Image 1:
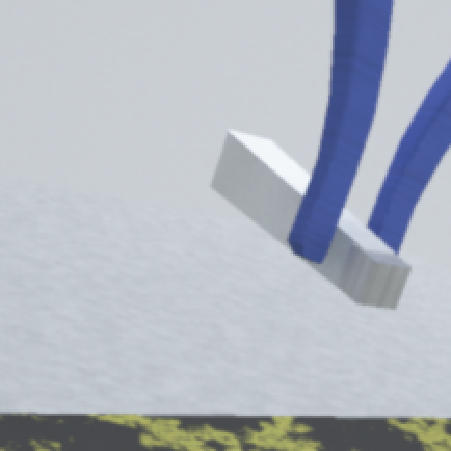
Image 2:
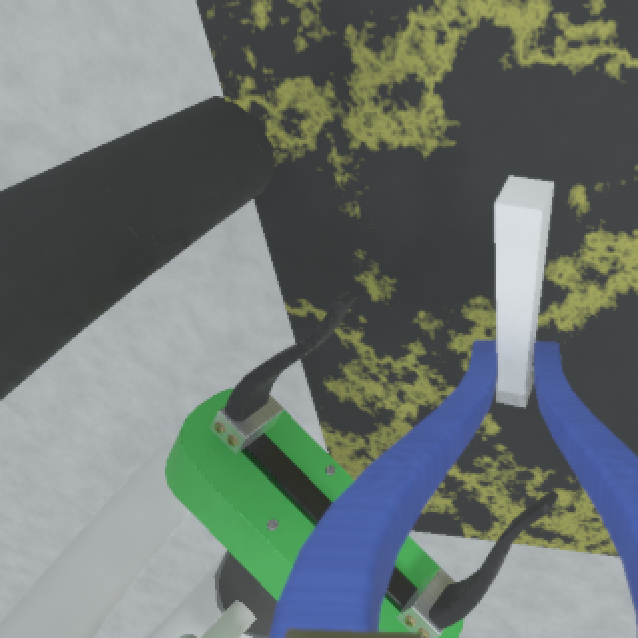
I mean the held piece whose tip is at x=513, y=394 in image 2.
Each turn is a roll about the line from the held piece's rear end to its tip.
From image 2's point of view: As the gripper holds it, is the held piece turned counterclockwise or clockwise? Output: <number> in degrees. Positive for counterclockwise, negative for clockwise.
-12

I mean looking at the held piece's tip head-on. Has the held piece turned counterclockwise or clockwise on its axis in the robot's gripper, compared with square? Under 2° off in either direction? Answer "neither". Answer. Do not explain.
counterclockwise

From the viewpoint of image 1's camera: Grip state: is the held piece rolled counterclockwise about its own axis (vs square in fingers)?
yes

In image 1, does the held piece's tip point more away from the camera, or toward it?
toward
